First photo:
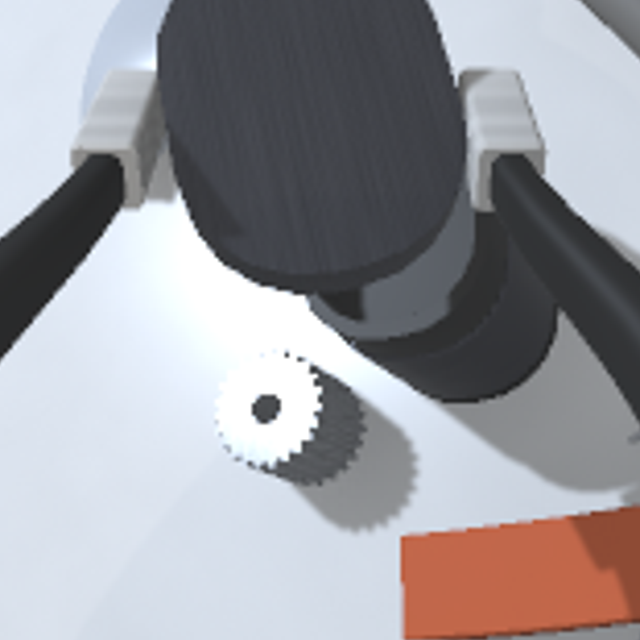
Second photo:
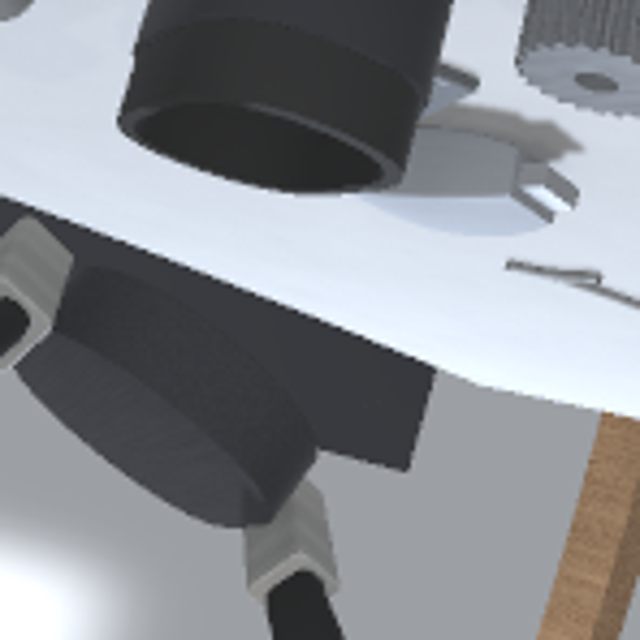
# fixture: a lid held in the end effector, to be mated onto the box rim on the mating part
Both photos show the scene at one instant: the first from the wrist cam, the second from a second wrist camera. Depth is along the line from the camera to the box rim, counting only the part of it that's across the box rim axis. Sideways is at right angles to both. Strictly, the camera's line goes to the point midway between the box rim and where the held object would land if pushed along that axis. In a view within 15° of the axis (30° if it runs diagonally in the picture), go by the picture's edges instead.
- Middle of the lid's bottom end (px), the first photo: (310, 121)
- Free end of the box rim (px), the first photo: (390, 208)
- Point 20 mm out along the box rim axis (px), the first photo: (346, 164)
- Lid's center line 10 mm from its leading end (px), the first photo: (308, 95)
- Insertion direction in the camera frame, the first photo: [0.44, 0.47, 0.77]
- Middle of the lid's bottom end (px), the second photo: (177, 377)
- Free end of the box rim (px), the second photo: (253, 151)
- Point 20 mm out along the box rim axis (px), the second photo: (220, 266)
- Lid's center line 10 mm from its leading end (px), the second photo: (139, 426)
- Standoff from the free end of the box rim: 39.2 mm
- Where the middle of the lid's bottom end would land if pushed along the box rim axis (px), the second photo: (244, 144)
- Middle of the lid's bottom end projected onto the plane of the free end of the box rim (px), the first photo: (402, 215)
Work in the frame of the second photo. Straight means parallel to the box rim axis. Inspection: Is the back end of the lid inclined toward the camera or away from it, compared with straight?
The back end is inclined 17° toward the camera.
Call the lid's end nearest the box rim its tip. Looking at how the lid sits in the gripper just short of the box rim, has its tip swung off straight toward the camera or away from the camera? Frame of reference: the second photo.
Its tip has swung 17° away from the camera.
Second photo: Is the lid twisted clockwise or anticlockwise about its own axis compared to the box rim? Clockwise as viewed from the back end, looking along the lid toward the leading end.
Anticlockwise
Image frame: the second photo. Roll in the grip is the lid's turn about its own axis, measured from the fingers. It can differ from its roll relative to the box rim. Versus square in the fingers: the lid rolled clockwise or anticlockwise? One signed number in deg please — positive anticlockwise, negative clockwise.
13
